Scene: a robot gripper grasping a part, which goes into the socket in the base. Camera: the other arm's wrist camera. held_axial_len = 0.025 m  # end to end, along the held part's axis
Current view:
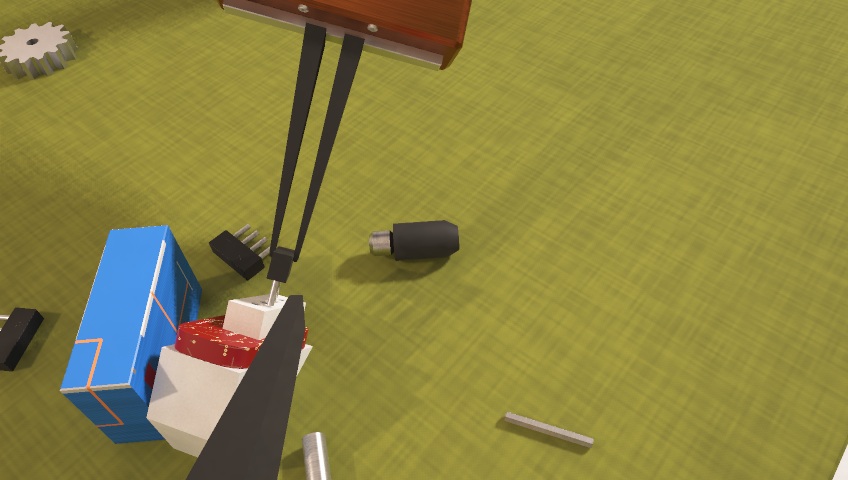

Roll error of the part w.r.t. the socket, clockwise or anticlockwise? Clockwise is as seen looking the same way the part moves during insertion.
anticlockwise

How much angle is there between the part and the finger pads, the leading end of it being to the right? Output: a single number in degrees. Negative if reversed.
-2

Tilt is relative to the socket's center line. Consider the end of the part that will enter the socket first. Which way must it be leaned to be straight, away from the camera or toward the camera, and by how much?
Away from the camera, 2°

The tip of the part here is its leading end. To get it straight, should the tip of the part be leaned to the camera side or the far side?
Lean it 2° to the far side.

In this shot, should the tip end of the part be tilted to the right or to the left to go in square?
It should be tilted to the right.
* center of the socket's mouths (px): [269, 301]
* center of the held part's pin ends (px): [272, 301]
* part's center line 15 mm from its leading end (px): [279, 271]
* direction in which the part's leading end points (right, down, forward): [-0.26, 0.97, 0.02]

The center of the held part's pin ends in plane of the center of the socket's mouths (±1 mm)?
yes
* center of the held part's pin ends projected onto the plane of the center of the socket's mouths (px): [271, 302]
